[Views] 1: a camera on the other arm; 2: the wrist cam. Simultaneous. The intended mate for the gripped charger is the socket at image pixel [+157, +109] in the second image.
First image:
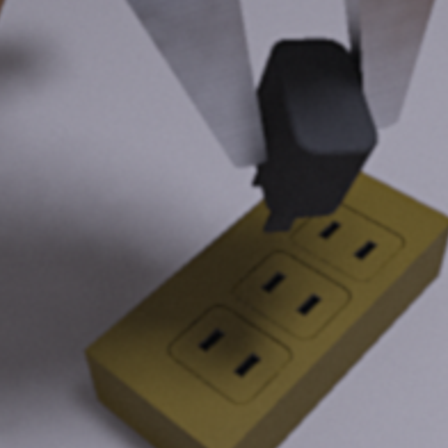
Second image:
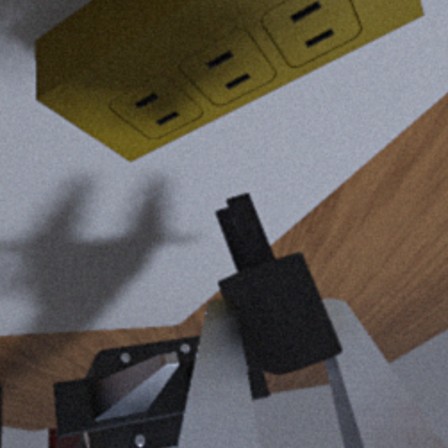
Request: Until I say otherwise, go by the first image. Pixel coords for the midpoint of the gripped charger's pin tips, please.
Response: [269, 207]

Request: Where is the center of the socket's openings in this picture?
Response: [229, 352]

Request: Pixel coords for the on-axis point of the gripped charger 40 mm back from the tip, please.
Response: [321, 98]

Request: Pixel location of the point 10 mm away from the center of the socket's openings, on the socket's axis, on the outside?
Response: [228, 330]

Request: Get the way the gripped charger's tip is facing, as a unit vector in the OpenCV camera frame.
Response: [-0.17, 0.46, 0.87]

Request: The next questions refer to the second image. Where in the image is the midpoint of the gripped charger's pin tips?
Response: [230, 202]

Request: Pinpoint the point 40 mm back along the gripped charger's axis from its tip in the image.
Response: [289, 352]

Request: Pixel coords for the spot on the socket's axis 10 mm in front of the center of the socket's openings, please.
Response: [162, 133]

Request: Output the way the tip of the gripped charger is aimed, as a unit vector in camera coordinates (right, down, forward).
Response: [-0.30, -0.91, 0.29]

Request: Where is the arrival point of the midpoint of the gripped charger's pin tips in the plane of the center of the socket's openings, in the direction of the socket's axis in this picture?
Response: [200, 85]

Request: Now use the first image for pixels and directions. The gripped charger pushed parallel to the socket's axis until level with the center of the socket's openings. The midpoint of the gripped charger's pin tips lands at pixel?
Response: [267, 314]

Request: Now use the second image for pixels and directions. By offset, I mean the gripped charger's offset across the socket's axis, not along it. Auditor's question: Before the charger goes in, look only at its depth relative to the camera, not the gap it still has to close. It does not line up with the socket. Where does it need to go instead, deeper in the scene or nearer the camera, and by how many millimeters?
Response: Deeper in the scene, 6.8 mm

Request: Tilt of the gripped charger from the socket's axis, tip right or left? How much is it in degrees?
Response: Left, 7°

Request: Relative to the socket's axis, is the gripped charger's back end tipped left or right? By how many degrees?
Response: Right, 7°

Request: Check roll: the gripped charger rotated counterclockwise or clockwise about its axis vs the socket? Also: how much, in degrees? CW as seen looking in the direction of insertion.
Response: Clockwise, 36°

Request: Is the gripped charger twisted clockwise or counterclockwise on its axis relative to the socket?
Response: Clockwise

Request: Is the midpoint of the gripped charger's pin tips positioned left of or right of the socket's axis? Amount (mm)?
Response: Right, 15.1 mm

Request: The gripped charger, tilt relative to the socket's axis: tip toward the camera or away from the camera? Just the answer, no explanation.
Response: Toward

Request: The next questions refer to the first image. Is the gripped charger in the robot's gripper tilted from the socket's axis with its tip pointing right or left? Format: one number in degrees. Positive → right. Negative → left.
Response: -14

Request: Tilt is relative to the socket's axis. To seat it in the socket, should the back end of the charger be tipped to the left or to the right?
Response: left

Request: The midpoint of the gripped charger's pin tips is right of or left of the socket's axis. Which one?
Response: Right

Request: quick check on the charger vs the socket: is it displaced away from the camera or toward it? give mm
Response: away from the camera, 12.8 mm

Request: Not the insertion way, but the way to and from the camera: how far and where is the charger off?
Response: 12.8 mm too far from the camera
